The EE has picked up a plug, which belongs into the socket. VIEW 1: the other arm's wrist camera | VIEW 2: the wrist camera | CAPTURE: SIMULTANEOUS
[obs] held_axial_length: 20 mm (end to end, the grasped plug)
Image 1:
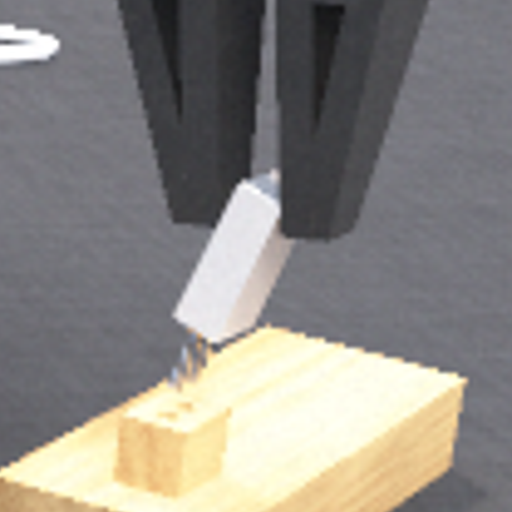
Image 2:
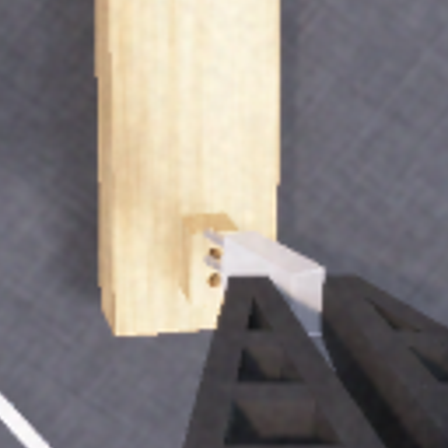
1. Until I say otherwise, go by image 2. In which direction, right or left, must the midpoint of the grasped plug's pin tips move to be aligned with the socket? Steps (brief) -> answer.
Tip at (207,246), socket at (215,268)
Gap along the axis ≈ 1.3 mm
Pushed straight in, it lands at (205,242)
Its miss has a component of 10.8 px left
Scale that way ≈ 7.58 px/mm
Offset = 10.8 / 7.58 = 1.4 mm
Final answer: right
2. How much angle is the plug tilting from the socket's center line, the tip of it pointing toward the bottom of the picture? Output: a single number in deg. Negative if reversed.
+2
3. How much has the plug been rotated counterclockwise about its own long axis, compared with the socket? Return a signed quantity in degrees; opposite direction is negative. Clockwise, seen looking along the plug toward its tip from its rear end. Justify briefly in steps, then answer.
Across its tip, its midline runs from (207,264) to (208,228)
Matched to the socket, that would run from (208,264) to (207,228)
So it's rolled about 2° clockwise
Final answer: -2
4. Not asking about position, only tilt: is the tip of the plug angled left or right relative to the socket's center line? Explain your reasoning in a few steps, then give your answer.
Tip at (207,246)
20 mm back along its center line: (306,303)
If it were straight, that would be at (255,314)
The difference has a component of 53.5 px right
At about 8.47 px/mm, that's 53.5 / 8.47 = 6.3 mm
Its rear end leans asin(6.3 / 20) = 18° that way, so its tip points left
Final answer: left
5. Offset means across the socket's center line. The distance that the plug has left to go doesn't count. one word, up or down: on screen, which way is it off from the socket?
up
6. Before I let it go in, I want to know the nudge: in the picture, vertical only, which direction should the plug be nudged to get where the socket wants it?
Down
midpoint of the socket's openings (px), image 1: (177,410)
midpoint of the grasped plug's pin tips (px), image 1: (182,383)
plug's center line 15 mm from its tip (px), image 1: (253,240)
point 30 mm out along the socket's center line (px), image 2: (291,379)
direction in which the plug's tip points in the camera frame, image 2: [-0.43, -0.15, 0.89]
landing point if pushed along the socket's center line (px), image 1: (180,397)
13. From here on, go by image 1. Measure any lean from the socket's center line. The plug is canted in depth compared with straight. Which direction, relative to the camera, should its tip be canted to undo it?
Toward the camera
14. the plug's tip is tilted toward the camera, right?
no
